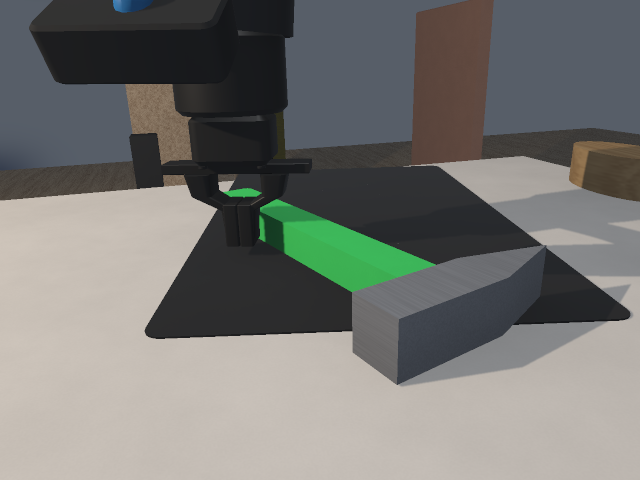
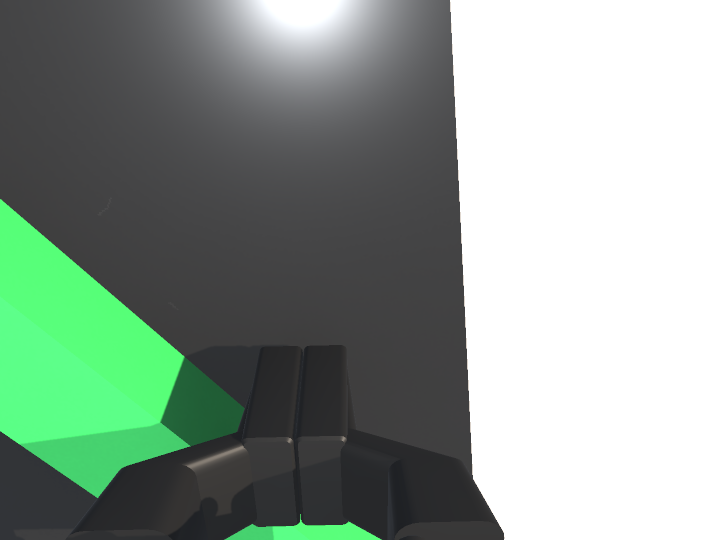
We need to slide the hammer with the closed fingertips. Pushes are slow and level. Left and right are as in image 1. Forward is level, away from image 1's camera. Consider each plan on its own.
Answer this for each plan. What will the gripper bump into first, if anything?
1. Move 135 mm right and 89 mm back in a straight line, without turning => The hammer
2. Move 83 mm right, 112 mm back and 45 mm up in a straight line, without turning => Nothing
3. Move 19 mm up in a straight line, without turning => Nothing
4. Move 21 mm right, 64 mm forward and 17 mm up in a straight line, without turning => The hammer
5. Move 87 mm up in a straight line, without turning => Nothing
